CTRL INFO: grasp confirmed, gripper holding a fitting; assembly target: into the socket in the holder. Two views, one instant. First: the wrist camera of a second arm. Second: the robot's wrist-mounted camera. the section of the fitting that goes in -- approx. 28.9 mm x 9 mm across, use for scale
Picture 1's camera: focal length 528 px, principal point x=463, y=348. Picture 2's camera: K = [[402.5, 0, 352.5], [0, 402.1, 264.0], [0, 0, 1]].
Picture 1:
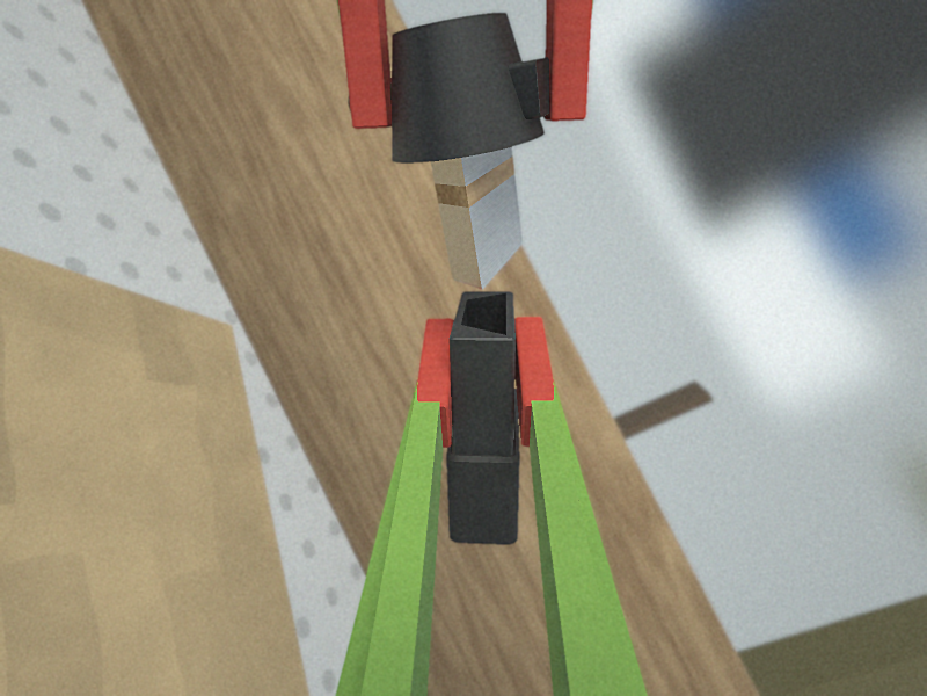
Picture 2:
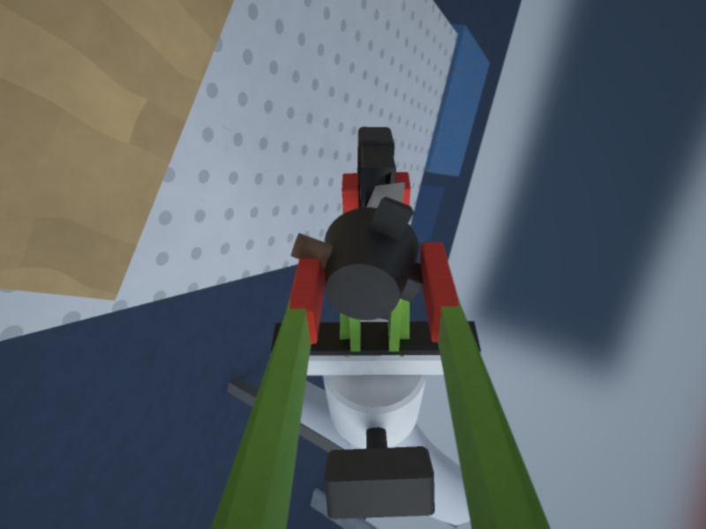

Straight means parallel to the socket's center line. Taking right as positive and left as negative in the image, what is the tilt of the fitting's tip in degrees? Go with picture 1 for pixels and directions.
8°
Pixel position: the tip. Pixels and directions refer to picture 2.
x=378, y=208
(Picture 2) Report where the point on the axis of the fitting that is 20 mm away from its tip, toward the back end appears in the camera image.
x=372, y=239
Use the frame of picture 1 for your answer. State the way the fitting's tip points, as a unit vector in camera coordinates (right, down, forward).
[0.16, 0.88, 0.46]
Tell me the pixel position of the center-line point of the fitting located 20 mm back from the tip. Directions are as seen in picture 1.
x=472, y=175
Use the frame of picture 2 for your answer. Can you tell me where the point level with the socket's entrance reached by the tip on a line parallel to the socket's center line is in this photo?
x=377, y=197
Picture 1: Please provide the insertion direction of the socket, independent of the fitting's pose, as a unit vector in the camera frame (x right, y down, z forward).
[0.02, 0.93, 0.38]
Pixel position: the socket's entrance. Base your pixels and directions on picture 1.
x=485, y=311
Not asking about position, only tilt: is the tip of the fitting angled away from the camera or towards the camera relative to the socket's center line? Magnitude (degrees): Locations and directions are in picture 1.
6 degrees away
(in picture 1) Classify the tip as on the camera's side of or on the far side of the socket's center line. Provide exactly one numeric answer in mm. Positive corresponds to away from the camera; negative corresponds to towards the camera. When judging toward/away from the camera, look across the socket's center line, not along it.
3.9
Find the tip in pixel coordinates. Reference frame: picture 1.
x=485, y=266
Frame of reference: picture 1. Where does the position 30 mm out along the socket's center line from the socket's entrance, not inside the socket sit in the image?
x=484, y=171
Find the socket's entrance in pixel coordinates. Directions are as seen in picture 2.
x=377, y=206
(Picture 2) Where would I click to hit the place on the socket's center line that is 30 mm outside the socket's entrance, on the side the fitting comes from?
x=380, y=245
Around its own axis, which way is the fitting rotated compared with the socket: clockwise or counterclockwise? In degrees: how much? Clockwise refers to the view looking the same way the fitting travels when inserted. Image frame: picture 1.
19 degrees clockwise
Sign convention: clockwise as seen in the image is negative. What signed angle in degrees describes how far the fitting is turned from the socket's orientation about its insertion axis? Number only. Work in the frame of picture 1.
-19
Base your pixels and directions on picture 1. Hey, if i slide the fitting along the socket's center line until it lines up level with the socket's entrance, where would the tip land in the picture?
x=485, y=306
